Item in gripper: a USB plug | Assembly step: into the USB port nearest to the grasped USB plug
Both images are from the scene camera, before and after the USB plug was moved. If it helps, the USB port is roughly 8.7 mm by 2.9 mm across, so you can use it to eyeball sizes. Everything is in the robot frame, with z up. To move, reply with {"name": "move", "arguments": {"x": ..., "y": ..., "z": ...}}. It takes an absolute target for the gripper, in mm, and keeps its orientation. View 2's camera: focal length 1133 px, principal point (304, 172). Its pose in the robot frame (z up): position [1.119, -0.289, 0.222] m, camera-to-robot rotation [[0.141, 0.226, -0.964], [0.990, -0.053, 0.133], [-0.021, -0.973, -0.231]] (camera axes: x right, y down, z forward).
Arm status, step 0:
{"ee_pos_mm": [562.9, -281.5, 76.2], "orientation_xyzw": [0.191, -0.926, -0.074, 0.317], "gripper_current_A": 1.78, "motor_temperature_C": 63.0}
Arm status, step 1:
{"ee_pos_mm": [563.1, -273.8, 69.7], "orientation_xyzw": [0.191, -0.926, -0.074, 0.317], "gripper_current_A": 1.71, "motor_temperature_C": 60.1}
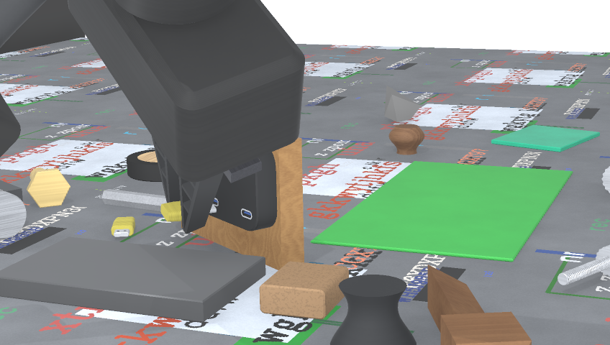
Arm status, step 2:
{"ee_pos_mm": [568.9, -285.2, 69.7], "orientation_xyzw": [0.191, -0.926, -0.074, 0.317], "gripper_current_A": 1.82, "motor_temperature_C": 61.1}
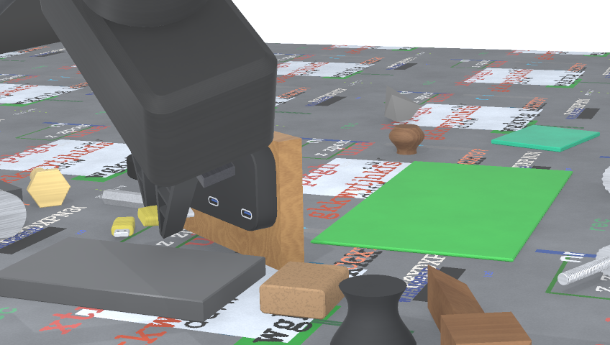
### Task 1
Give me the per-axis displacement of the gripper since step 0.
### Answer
[6.0, -3.7, -6.5]
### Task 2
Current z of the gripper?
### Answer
69.7
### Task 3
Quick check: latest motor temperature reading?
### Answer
61.1 C
